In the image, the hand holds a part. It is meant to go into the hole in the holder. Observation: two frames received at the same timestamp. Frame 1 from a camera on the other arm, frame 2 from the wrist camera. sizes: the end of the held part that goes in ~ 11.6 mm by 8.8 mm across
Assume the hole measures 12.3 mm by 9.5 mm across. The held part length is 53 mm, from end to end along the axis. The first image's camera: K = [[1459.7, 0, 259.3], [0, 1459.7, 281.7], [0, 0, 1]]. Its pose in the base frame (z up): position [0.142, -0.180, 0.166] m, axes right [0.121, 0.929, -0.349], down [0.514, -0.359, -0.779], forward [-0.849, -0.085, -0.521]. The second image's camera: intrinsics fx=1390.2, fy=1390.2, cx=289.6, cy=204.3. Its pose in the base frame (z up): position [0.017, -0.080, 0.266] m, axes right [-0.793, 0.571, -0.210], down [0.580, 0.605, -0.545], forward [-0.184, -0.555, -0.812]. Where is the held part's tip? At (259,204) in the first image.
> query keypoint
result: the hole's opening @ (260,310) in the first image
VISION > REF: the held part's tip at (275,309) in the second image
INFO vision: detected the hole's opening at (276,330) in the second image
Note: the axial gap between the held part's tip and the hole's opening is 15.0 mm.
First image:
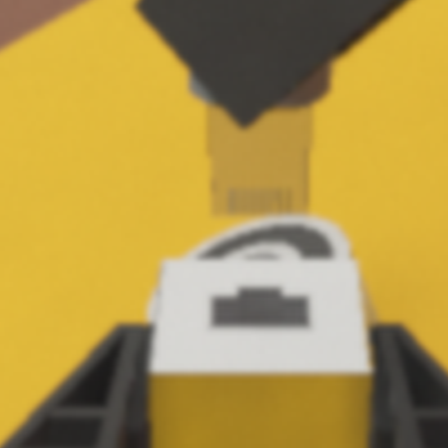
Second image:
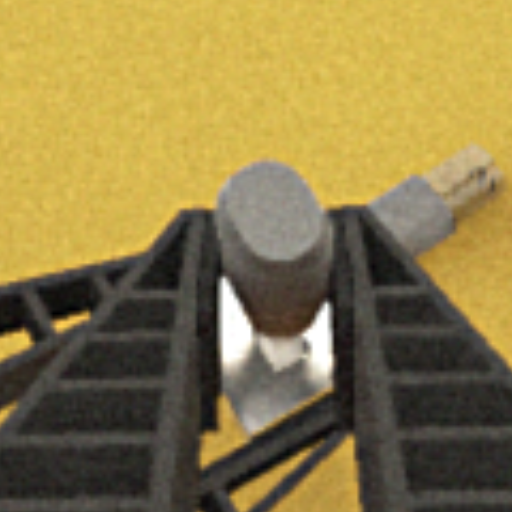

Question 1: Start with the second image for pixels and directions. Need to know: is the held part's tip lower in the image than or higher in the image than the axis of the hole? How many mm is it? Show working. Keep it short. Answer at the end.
Tip at (275,309), hole at (276,330)
Gap along the axis ≈ 15.0 mm
Pushed straight in, it lands at (276,329)
Its miss has a component of 0.8 px toward the top of the picture
Scale that way ≈ 5.89 px/mm
Offset = 0.8 / 5.89 = 0.1 mm
So: higher, 0.1 mm
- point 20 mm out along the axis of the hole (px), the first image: (260,167)
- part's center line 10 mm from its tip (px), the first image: (259,128)
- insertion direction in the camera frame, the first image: [0.00, 0.86, 0.52]
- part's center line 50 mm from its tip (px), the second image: (273,218)
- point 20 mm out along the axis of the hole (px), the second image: (276,302)
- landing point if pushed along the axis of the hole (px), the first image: (259,310)
